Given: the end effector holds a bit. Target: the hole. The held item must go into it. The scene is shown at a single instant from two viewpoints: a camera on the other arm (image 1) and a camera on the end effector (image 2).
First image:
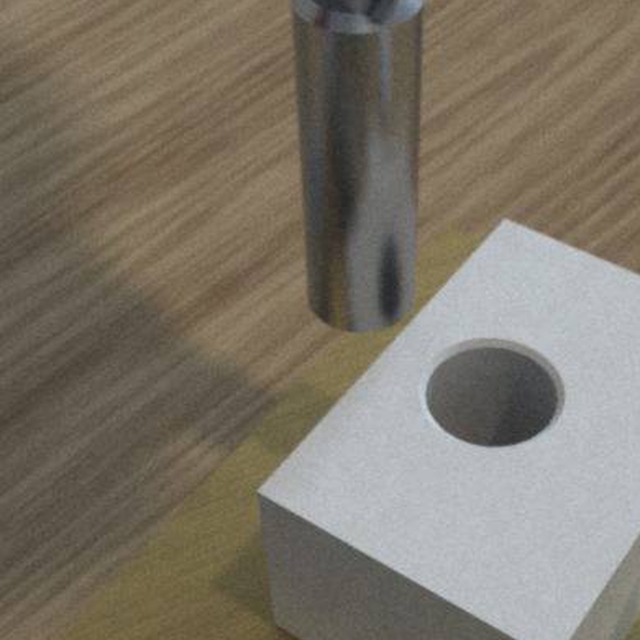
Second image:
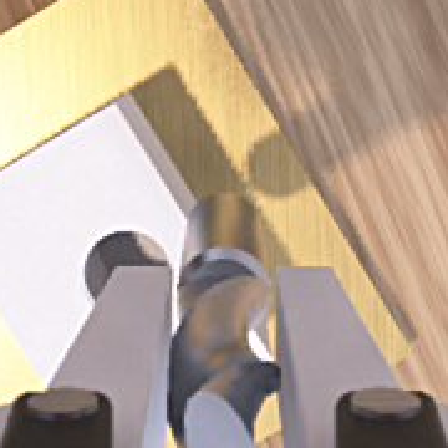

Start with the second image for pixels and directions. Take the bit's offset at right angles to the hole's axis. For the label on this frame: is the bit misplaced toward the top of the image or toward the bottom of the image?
Top
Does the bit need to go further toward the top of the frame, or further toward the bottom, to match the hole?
Further toward the bottom
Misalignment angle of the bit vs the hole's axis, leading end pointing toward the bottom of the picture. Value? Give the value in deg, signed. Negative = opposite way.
-1
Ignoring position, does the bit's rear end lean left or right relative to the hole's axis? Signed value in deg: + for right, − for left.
0
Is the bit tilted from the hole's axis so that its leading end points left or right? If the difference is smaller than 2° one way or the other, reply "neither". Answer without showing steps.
neither
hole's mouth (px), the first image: [491, 391]
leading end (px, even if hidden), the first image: [361, 301]
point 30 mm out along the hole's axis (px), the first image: [508, 176]
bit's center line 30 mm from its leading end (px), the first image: [358, 78]
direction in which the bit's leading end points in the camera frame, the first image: [0.02, 0.66, 0.75]
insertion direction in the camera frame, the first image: [0.04, 0.66, 0.75]
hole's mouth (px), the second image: [126, 273]
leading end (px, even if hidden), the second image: [224, 228]
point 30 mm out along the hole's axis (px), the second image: [108, 325]
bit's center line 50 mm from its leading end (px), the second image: [224, 319]
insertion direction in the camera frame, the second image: [0.00, -0.13, 0.99]
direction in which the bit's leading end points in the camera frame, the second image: [0.00, -0.15, 0.99]
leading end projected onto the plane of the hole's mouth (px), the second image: [224, 224]
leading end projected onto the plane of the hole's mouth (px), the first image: [361, 319]
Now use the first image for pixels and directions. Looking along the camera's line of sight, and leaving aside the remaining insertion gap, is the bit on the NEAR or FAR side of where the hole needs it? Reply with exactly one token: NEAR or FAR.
FAR
